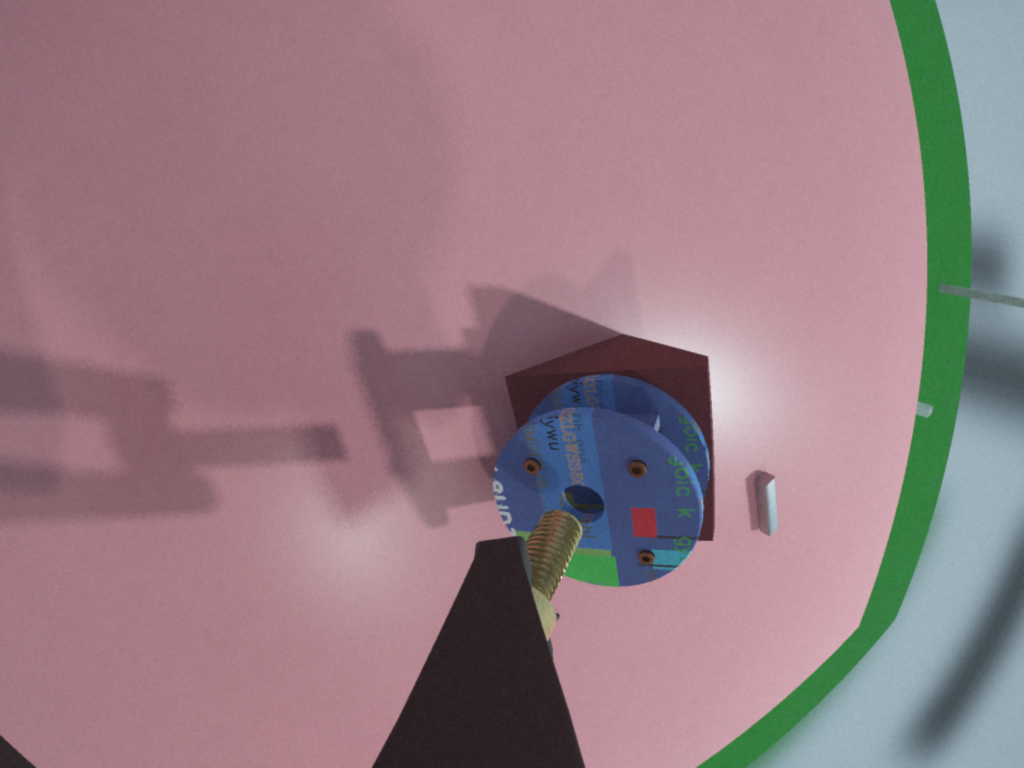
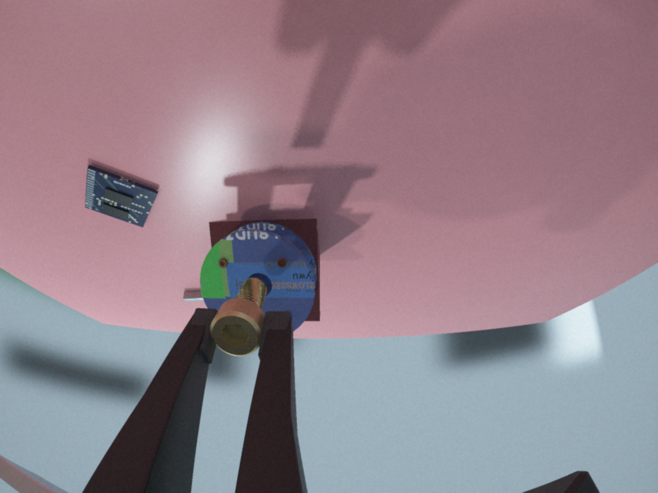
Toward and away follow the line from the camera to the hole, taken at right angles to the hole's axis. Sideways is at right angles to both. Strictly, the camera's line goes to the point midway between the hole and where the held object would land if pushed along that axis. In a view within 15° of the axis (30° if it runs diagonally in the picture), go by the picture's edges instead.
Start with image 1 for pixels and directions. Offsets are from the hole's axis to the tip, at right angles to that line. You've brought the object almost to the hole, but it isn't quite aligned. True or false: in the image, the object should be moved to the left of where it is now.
False

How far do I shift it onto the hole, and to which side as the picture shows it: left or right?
1.7 mm to the right

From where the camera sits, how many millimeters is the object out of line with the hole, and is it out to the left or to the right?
1.7 mm, to the left

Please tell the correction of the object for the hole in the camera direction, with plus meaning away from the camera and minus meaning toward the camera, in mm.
-0.7 mm

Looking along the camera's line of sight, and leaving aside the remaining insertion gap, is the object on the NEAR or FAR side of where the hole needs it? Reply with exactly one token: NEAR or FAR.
FAR

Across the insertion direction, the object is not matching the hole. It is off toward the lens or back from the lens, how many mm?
Back from the lens, 0.7 mm.

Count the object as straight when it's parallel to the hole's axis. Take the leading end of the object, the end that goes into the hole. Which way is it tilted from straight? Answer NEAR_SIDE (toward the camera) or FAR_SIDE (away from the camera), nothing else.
FAR_SIDE
